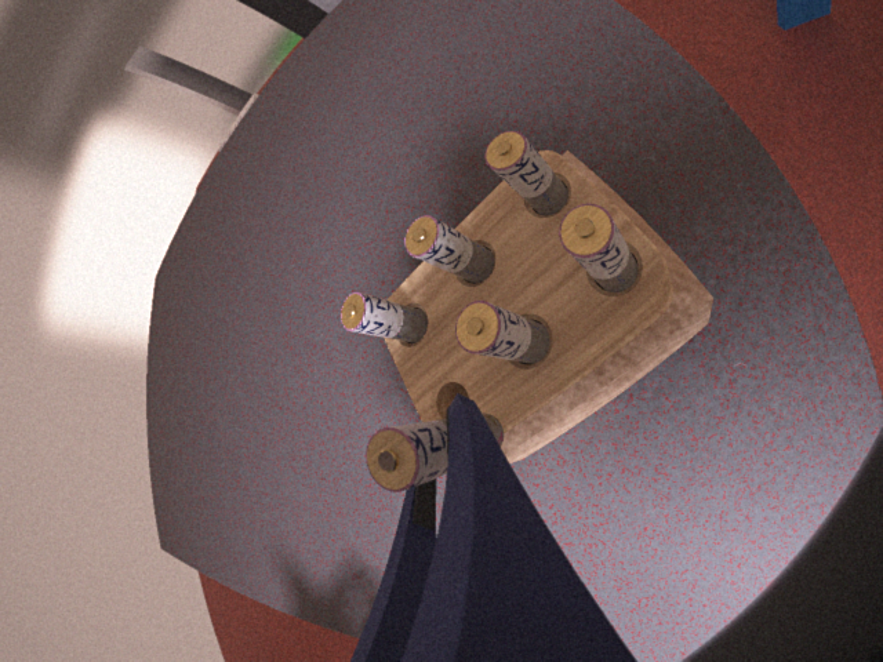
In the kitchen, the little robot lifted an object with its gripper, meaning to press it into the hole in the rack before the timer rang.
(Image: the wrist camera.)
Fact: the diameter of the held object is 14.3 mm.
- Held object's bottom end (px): (483, 434)
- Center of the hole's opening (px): (449, 402)
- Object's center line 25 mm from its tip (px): (446, 445)
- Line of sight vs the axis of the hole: 36°
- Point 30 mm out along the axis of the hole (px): (392, 402)
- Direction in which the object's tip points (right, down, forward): [0.49, 0.13, 0.86]
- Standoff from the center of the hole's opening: 8.1 mm
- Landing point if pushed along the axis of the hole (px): (496, 432)
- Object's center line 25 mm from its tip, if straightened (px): (436, 441)

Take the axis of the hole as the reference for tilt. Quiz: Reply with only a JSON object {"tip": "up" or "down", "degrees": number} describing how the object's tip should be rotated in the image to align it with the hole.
{"tip": "down", "degrees": 3}

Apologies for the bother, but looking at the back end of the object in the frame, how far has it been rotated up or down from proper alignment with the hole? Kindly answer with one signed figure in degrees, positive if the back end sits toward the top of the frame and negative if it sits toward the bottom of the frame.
-3°

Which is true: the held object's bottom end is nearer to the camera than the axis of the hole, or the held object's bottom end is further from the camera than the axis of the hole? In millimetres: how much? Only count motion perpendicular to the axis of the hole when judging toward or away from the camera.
18.8 mm nearer

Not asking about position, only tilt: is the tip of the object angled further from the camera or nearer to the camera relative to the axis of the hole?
Further

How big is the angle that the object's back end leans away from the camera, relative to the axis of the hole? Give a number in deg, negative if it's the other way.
-8

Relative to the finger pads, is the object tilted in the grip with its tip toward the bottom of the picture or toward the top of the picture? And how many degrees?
4° down
